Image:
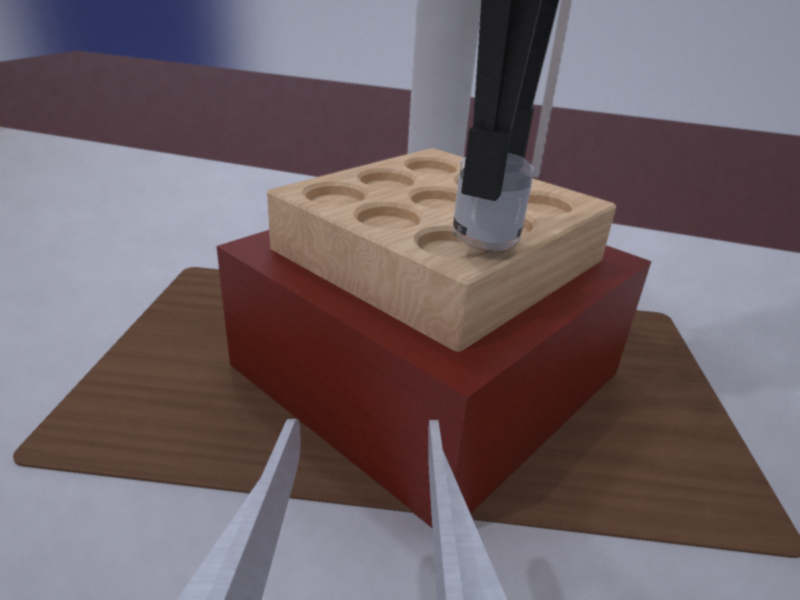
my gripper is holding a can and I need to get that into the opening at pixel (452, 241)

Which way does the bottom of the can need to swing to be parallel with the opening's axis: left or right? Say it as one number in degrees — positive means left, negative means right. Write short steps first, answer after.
Bottom at (485, 237)
10 mm back along its center line: (489, 215)
If it were straight, that would be at (488, 215)
The difference has a component of 0.3 px right
At about 2.42 px/mm, that's 0.3 / 2.42 = 0.1 mm
Its tail end leans asin(0.1 / 10) = 1° that way, so its bottom points left
Final answer: -1
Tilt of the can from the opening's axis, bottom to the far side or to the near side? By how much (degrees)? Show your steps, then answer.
Bottom at (485, 237)
10 mm back along its center line: (489, 215)
If it were straight, that would be at (488, 215)
The difference has a component of 0.4 px to the near side
At about 0.88 px/mm, that's 0.4 / 0.88 = 0.5 mm
Its tail end leans asin(0.5 / 10) = 3° that way, so its bottom points to the far side
Final answer: 3° to the far side
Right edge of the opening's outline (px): (486, 245)
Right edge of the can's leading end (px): (515, 240)
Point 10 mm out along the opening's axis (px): (454, 219)
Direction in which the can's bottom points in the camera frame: [-0.06, 0.83, 0.55]
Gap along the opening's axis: 4.3 mm
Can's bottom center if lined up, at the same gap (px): (453, 231)
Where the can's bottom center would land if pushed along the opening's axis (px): (484, 246)
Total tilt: 3°
